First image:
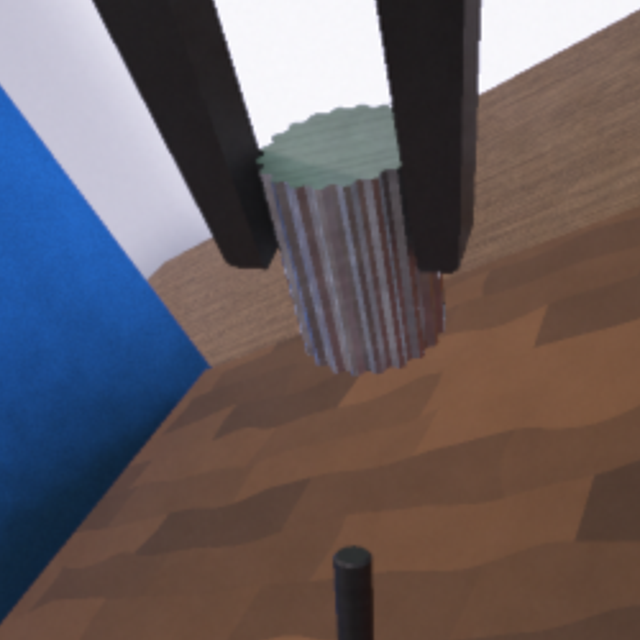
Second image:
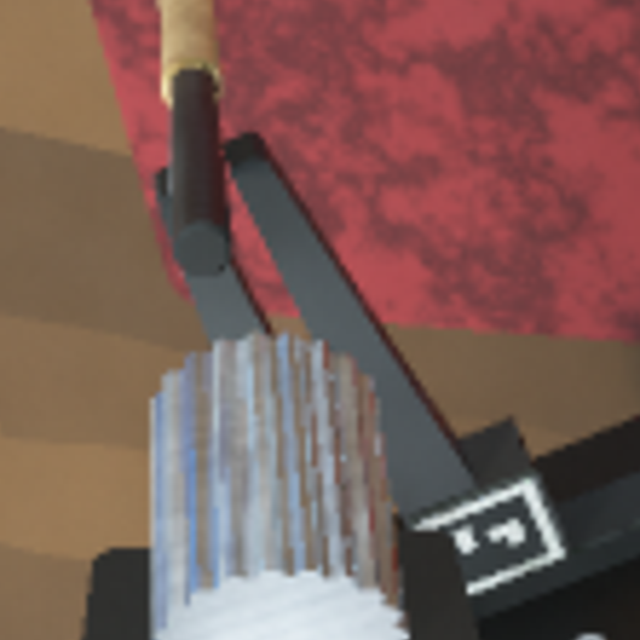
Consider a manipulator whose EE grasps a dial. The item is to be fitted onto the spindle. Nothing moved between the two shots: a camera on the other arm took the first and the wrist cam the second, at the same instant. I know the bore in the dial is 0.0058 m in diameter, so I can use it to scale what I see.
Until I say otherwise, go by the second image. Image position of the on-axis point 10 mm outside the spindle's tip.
[206, 297]
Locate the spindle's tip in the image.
[203, 252]
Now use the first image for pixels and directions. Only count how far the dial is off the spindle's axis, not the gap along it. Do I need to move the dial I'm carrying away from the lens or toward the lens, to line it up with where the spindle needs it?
I need to move it away from the lens.
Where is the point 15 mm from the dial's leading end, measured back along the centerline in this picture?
[351, 201]
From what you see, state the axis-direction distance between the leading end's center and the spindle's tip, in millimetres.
31.4
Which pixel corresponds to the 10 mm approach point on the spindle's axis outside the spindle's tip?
[350, 490]
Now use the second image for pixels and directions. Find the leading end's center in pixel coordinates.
[265, 411]
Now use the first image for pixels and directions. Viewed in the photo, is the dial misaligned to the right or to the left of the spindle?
Right
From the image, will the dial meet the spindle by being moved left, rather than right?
Yes
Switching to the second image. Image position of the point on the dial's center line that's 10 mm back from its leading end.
[272, 518]
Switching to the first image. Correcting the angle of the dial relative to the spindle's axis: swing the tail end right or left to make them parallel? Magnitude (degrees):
8 deg right
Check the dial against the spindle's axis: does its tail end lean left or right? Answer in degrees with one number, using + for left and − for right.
8
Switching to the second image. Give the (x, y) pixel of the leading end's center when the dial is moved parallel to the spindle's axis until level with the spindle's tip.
[244, 249]
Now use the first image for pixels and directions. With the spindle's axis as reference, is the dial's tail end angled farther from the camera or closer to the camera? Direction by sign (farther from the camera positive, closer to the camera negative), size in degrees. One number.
-19
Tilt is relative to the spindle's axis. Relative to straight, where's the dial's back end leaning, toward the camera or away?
It's leaning toward the camera.
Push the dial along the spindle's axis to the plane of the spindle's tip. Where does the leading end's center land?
[377, 558]
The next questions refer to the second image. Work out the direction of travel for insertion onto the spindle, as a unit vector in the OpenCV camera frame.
[-0.05, -0.37, 0.93]
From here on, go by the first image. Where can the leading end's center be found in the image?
[374, 328]
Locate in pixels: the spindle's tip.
[352, 554]
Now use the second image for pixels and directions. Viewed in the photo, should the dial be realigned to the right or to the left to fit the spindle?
Left
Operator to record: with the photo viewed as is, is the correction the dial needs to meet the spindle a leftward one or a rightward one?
Leftward
